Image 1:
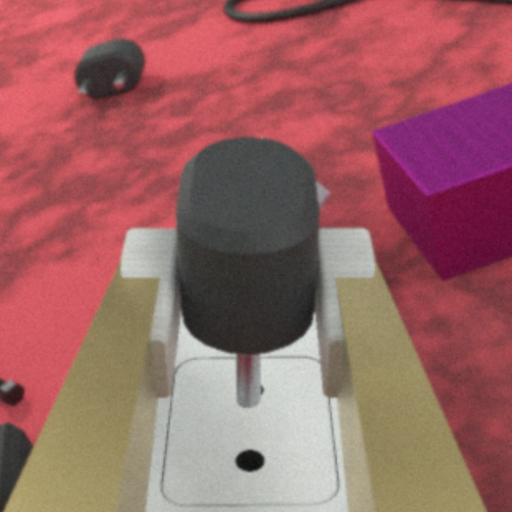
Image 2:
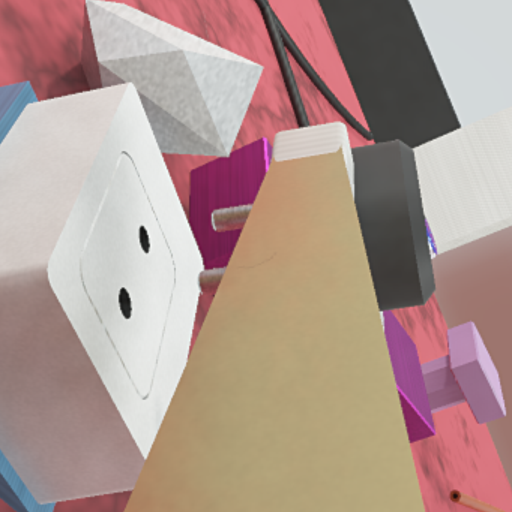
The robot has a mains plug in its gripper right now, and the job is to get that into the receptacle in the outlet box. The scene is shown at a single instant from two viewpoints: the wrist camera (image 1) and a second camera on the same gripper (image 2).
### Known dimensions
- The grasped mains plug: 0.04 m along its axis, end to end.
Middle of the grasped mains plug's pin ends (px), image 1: (248, 365)
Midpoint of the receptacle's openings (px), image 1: (250, 423)
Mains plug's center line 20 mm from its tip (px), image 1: (248, 280)
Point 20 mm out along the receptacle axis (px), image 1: (247, 344)
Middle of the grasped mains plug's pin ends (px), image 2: (207, 250)
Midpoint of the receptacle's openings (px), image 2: (135, 269)
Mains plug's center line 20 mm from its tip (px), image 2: (314, 234)
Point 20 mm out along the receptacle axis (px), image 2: (240, 250)
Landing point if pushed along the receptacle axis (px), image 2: (136, 264)
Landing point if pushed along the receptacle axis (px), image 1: (250, 417)

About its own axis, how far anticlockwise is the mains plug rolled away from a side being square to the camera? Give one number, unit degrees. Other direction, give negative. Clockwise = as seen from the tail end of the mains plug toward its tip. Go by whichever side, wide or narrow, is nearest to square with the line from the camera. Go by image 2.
35.1

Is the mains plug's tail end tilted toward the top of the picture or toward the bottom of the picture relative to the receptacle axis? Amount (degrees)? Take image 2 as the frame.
1.8° down

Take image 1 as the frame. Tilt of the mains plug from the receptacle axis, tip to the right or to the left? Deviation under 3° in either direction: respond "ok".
ok
